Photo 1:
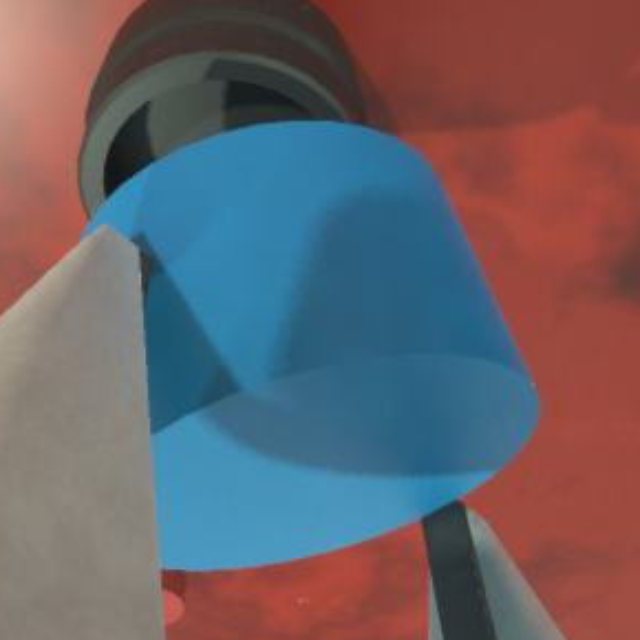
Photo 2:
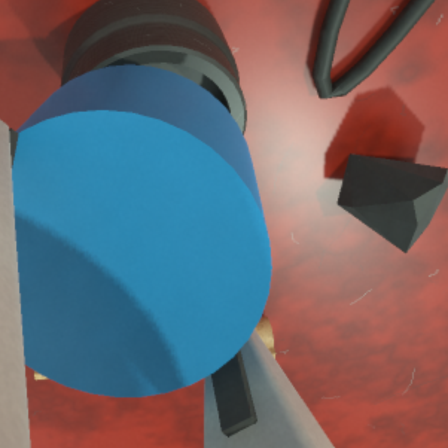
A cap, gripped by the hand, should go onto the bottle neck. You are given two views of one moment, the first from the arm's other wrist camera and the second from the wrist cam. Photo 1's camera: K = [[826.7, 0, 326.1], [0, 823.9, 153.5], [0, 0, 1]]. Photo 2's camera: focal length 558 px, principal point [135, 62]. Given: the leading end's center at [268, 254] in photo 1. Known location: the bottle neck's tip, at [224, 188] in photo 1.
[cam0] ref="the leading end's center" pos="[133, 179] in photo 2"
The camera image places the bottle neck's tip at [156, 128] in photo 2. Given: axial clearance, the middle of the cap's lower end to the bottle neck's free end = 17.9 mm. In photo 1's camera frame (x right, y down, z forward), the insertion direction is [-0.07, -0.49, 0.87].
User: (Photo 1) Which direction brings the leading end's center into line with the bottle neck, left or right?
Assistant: left
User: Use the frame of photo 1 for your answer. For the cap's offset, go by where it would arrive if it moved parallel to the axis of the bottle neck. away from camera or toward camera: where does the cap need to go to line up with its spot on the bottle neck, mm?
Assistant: away from camera, 1 mm
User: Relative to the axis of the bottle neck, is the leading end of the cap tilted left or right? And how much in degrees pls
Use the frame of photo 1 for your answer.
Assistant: 12° left
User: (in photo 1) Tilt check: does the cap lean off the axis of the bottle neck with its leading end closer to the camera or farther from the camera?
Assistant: closer
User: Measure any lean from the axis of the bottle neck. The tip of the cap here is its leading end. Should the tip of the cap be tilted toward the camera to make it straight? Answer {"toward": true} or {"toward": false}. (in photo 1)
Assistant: {"toward": false}
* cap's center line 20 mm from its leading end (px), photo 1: [300, 384]
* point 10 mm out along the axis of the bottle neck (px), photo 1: [221, 224]
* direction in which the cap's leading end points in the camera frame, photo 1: [-0.24, -0.71, 0.66]
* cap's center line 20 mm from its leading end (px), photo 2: [120, 225]
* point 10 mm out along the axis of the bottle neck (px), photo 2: [160, 154]
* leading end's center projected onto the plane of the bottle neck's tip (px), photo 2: [128, 130]
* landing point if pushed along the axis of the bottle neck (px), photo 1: [267, 186]
